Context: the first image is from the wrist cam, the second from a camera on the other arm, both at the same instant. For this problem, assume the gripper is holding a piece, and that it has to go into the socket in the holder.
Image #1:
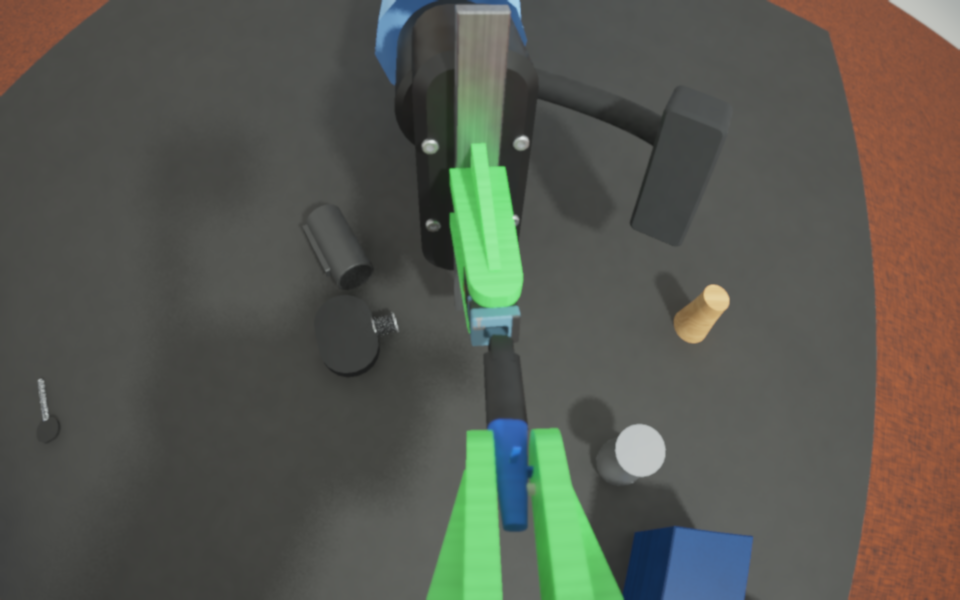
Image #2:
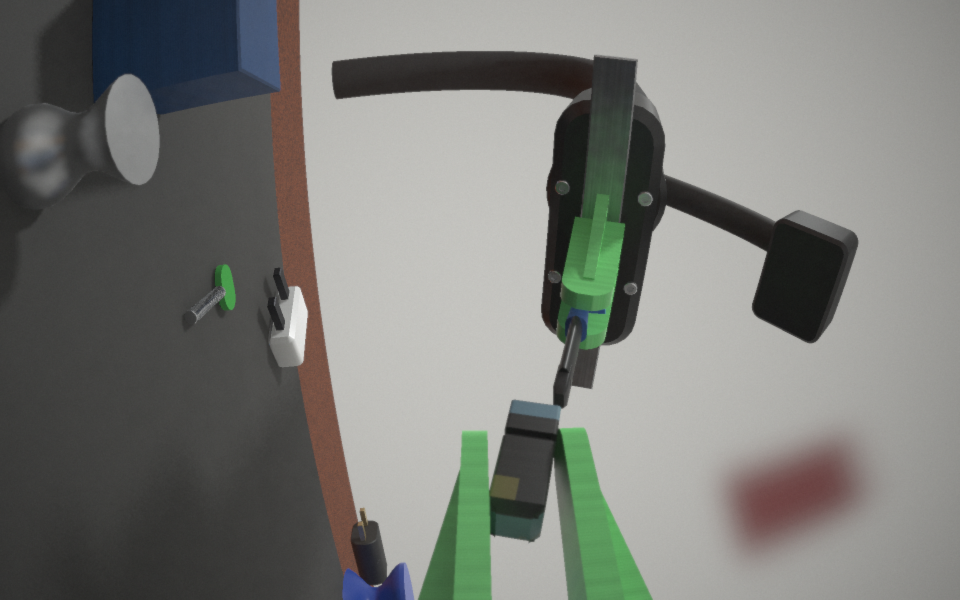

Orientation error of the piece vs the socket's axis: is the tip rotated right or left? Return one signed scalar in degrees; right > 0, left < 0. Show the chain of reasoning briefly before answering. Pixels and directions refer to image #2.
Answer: Tip at (558, 401)
30 mm back along its center line: (577, 323)
If it were straight, that would be at (570, 313)
The difference has a component of 8.0 px right
At about 3.95 px/mm, that's 8.0 / 3.95 = 2.0 mm
Its back end leans asin(2.0 / 30) = 4° that way, so its tip points left
Answer: -4
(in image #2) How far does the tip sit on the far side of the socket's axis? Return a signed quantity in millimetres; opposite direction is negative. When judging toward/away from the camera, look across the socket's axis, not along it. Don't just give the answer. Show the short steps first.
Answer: Image #2: tip at (558, 401), socket at (534, 421)
Image #1: tip at (500, 338), socket at (496, 331)
Let g be the gap along the axis, d the offset away from image #2's camera, and s the offset to the right in image #2
s ≈ 4.1 mm
In image #2 it looks 5.0 mm out along the axis: 0.77 g - 0.64 d + 0.02 s = 5.0
In image #1 it looks 0.6 mm across the axis (right is positive): -0.99 d + 0.15 s = 0.6
Solving: g = 6.4 mm, d = 0.0 mm
Answer: 0.0
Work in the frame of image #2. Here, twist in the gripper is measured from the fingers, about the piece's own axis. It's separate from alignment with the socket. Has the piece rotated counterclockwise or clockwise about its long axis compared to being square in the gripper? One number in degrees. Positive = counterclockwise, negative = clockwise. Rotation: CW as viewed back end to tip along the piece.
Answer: -6
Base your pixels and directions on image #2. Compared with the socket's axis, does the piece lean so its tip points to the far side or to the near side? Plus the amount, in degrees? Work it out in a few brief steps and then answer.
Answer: Tip at (558, 401)
30 mm back along its center line: (577, 323)
If it were straight, that would be at (570, 313)
The difference has a component of 8.8 px to the far side
At about 3.14 px/mm, that's 8.8 / 3.14 = 2.8 mm
Its back end leans asin(2.8 / 30) = 5° that way, so its tip points to the near side
Answer: Near side, 5°
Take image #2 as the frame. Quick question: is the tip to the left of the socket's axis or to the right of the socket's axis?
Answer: Right
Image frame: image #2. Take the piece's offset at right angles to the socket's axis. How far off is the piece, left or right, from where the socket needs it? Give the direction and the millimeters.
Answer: 4.1 mm right
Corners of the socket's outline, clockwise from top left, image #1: (483, 327), (509, 325), (508, 336), (483, 338)
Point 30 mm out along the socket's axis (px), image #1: (516, 430)
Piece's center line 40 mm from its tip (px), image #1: (511, 483)
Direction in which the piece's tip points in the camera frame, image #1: [-0.02, -0.58, 0.81]
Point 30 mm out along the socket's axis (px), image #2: (551, 327)
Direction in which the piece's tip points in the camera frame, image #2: [-0.28, 0.48, -0.83]
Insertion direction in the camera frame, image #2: [-0.22, 0.57, -0.79]
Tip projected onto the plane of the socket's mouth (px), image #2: (555, 425)
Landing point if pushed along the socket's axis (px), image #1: (496, 319)
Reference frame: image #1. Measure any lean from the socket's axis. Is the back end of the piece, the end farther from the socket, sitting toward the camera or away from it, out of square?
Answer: Toward the camera
